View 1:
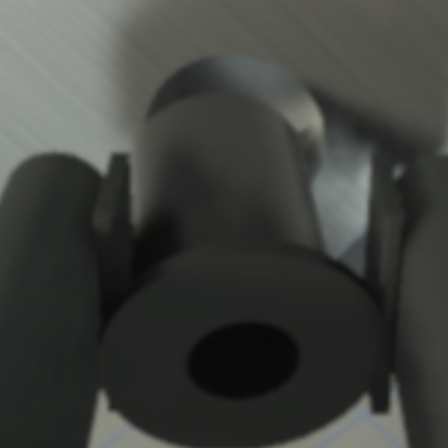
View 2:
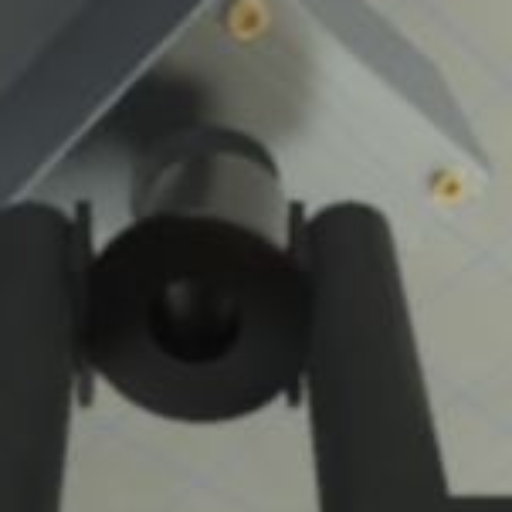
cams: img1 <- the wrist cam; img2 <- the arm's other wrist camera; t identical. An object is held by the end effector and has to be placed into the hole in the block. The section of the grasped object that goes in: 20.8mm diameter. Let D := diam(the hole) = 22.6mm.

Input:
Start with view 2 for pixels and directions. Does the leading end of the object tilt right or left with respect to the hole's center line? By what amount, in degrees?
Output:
Right, 10.2°
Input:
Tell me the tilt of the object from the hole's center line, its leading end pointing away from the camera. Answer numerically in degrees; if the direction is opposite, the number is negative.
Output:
14.9
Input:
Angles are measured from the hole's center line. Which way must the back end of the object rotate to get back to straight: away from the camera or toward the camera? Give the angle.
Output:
Away from the camera, 14.9°
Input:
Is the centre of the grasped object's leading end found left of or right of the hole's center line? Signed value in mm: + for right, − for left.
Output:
1.2
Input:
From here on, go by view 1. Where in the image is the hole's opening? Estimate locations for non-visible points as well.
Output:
(233, 141)
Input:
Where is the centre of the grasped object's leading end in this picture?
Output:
(215, 166)
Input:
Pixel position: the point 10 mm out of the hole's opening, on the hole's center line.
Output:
(222, 175)
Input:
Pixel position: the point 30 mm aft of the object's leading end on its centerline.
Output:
(242, 355)
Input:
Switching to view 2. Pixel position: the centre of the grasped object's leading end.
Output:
(218, 221)
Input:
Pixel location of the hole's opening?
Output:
(204, 192)
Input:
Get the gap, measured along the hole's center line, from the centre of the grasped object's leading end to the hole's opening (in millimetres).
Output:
7.6 mm
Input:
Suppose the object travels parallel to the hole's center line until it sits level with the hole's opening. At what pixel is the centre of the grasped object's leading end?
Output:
(212, 191)
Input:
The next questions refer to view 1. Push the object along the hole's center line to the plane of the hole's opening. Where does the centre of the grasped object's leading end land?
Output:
(224, 140)
